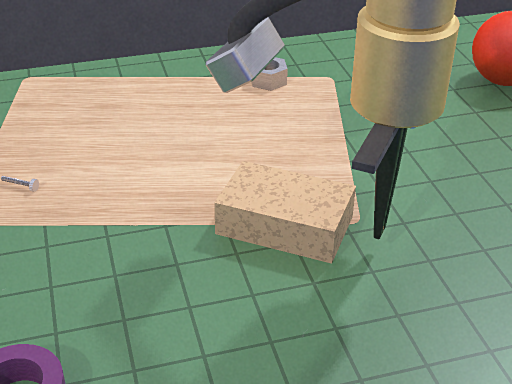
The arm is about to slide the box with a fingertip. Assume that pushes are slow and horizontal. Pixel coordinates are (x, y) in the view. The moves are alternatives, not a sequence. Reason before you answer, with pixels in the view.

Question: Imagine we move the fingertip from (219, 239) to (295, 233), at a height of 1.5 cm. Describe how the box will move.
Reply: Center of mass: (285, 209)
Looking along the push, its line passes 2.7 cm right of the center of mass.
Pushing on the right turns it counterclockwise.
Answer: It slides, and turns counterclockwise by about 15° (seen from above).

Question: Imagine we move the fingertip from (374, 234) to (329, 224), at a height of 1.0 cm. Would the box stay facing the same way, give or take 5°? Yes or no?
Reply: Center of mass: (285, 209)
The line of the push goes through the center of mass.
That leaves almost no lever to turn it.
Answer: Yes

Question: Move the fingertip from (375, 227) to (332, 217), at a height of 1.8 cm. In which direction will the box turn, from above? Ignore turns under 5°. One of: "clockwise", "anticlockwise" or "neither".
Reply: Center of mass: (285, 209)
Looking along the push, its line passes 0.1 cm left of the center of mass.
That leaves almost no lever to turn it.
Answer: neither
